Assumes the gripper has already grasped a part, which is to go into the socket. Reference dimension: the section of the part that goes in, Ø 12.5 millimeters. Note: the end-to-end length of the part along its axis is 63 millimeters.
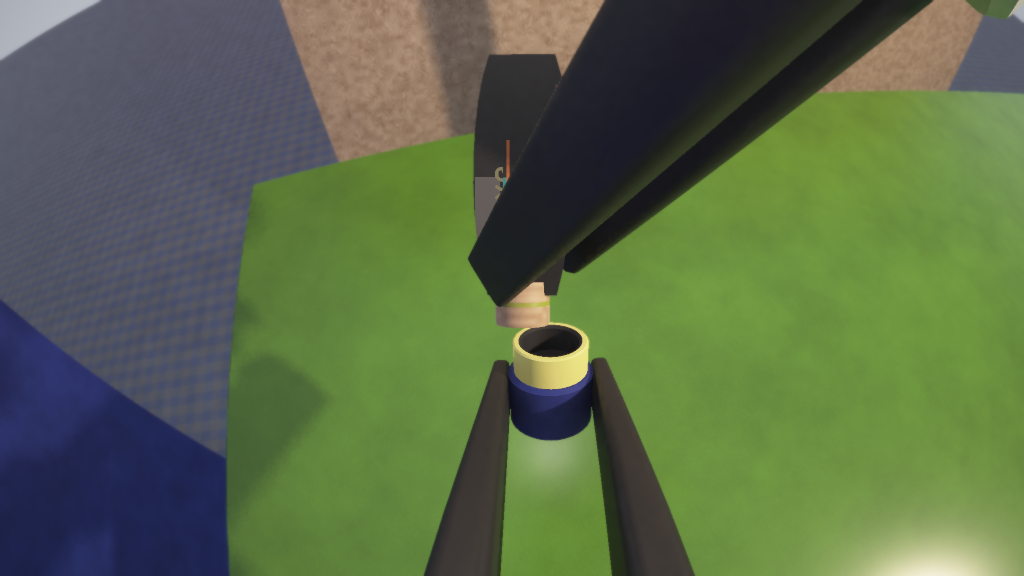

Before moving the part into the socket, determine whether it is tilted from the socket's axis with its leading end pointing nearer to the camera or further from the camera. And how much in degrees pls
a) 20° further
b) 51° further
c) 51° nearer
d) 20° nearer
d
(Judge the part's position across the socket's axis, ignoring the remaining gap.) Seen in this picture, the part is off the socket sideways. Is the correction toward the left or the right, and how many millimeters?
Toward the right, 6.6 mm
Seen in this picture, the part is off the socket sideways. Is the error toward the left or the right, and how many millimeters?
Toward the left, 6.6 mm
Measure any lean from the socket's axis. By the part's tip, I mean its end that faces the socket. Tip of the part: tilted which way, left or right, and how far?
2° to the left
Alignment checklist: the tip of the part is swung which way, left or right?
left
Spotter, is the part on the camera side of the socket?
Yes
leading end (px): [522, 324]
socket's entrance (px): [550, 340]
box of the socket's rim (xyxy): [521, 326, 579, 355]
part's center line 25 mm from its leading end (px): [522, 216]
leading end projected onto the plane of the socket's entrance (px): [523, 347]
